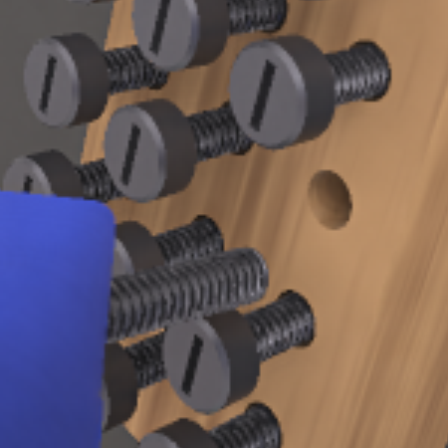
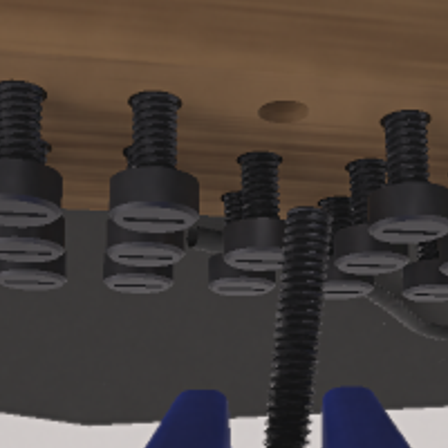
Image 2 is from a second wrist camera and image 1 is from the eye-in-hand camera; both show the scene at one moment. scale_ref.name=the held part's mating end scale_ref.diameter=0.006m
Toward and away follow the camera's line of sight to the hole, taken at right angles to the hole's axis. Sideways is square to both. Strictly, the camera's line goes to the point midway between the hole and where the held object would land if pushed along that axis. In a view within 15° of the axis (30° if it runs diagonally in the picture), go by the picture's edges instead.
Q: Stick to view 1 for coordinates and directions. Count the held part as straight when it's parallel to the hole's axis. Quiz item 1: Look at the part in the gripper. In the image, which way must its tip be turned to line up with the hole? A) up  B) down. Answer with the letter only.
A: A
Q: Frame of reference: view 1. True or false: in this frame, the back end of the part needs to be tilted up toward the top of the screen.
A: False
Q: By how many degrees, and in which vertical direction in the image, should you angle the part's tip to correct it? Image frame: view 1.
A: 5° up
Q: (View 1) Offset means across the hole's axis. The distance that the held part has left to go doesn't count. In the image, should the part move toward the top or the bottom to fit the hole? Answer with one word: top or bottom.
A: top
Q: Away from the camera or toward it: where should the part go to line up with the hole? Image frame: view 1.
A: Away from it
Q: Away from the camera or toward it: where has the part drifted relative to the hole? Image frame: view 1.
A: Toward it
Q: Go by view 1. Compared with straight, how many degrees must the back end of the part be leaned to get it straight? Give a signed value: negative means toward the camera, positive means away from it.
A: +5°
